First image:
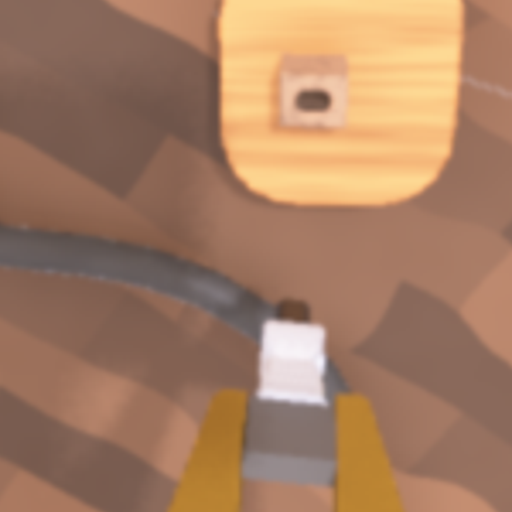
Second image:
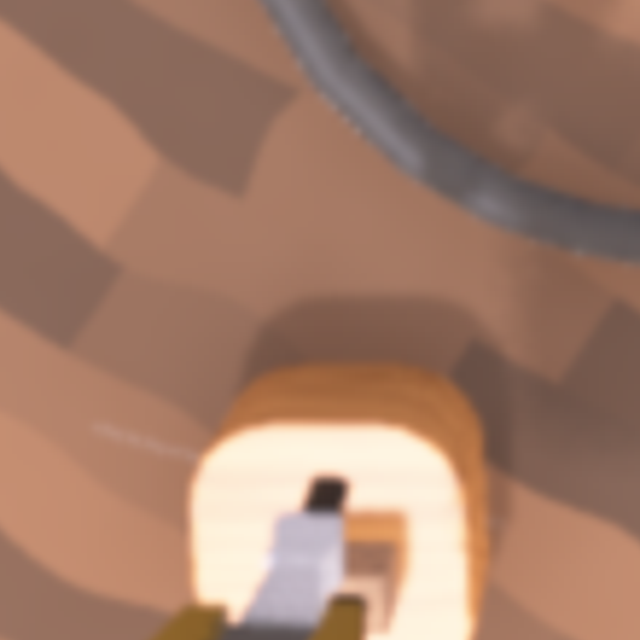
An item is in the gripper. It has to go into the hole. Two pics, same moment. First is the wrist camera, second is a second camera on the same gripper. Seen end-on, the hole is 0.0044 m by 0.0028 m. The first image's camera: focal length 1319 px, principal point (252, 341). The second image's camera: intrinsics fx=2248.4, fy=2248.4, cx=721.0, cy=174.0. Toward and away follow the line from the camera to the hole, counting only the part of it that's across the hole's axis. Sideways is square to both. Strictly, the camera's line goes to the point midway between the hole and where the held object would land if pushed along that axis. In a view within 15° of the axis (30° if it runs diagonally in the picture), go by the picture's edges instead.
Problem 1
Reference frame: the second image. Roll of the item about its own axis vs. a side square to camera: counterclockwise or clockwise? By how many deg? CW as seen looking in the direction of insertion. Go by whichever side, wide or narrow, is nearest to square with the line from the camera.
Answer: Hard to tell from this view: somewhere between 2° counterclockwise and 41° counterclockwise. I'd look again from closer, or from another side.

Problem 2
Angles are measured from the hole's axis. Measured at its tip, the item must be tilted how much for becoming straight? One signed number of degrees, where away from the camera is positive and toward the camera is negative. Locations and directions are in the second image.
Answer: +5°

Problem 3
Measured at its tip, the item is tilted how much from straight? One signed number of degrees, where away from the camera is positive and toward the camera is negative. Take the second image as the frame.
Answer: -5°

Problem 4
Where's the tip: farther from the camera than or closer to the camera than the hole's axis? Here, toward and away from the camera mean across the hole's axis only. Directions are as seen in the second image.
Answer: closer
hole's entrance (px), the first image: (313, 102)
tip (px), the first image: (292, 308)
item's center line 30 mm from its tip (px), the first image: (290, 426)
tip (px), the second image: (330, 485)
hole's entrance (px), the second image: (347, 607)
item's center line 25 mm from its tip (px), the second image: (281, 626)
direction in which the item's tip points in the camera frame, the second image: [0.00, -0.35, 0.94]
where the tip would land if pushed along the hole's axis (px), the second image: (355, 427)
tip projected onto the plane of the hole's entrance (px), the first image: (294, 255)
